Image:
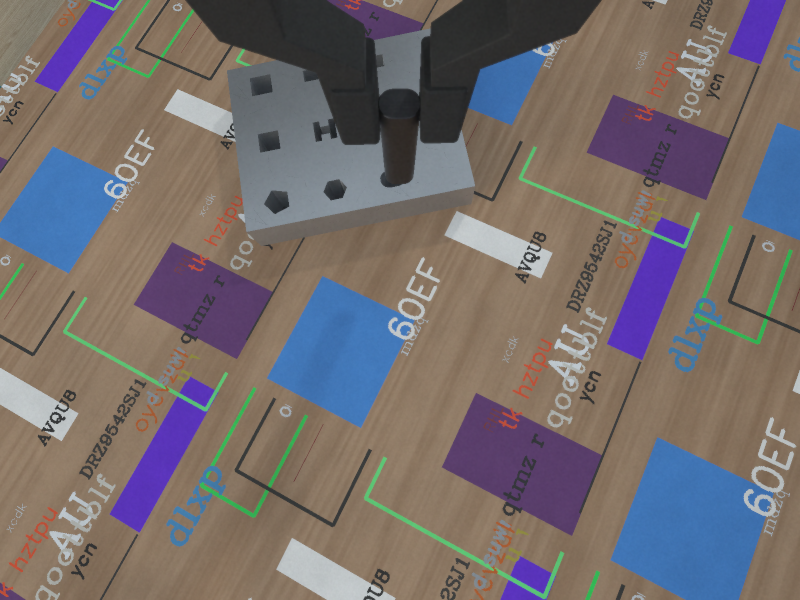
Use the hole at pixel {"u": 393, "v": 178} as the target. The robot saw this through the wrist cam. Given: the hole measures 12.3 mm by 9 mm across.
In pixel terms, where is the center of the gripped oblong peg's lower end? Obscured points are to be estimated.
(399, 174)
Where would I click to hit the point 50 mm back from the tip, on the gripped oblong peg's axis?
(399, 123)
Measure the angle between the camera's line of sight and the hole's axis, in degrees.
27 degrees
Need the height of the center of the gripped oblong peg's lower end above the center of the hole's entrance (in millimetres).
27.8 mm
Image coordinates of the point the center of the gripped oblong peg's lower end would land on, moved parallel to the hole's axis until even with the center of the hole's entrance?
(402, 202)
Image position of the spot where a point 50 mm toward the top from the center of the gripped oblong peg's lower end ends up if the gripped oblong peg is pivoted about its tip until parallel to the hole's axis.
(389, 94)
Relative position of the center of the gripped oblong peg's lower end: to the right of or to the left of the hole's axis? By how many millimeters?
right, 2.9 mm
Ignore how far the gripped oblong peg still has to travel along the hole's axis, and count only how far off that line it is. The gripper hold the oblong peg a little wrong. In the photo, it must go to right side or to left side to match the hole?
Left side
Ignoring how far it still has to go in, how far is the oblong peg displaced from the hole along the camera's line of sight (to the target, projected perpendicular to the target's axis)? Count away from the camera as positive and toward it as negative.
-13.1 mm
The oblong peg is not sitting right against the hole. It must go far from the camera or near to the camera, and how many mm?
Far from the camera, by 13.1 mm.
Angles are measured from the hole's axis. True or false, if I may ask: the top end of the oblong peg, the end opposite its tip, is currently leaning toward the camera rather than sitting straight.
True
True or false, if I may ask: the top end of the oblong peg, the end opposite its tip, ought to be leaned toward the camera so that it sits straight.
False
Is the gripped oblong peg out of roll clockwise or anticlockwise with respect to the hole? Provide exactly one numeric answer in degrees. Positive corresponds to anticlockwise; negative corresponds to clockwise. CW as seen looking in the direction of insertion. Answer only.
-10
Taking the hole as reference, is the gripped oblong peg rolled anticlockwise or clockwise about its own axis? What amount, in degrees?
clockwise, 10 degrees
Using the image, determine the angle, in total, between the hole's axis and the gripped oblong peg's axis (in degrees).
11 degrees
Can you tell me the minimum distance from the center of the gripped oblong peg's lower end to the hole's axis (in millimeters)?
13.4 mm
